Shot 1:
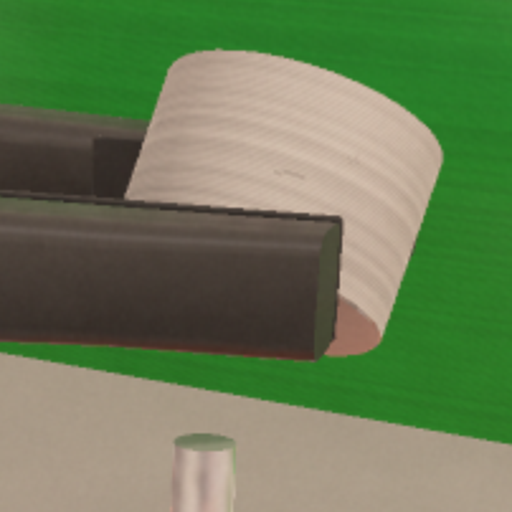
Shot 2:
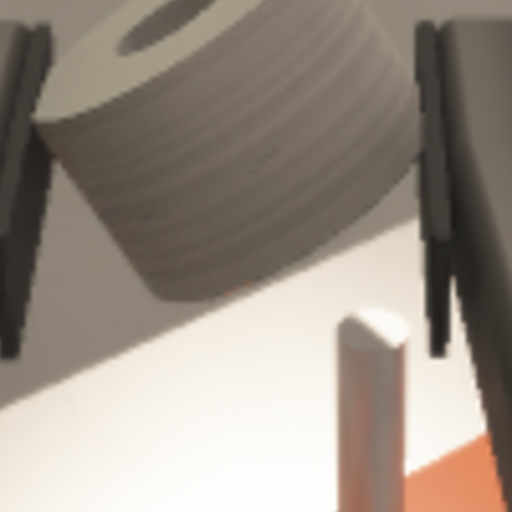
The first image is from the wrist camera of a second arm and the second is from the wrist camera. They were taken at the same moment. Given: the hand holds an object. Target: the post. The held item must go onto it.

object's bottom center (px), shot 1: x=242, y=299
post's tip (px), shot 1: x=204, y=442
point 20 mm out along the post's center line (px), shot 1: x=214, y=250
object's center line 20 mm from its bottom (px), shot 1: x=303, y=120
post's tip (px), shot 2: x=371, y=330
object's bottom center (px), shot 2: x=291, y=199
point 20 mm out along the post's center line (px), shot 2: x=372, y=146
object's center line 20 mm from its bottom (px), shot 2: x=170, y=18
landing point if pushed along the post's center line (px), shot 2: x=293, y=321
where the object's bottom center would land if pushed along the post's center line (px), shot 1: x=235, y=425

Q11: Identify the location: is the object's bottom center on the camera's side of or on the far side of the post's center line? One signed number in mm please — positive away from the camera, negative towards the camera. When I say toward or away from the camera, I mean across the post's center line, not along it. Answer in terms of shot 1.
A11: 6.8

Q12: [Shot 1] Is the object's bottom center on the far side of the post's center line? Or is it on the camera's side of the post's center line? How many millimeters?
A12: far side, 6.8 mm

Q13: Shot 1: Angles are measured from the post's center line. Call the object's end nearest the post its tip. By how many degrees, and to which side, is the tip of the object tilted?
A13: 16° to the left

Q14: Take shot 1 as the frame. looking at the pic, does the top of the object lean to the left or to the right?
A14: right

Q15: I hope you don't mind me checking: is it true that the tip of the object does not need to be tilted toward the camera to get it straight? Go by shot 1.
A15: Yes

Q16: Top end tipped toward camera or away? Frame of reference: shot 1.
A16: away
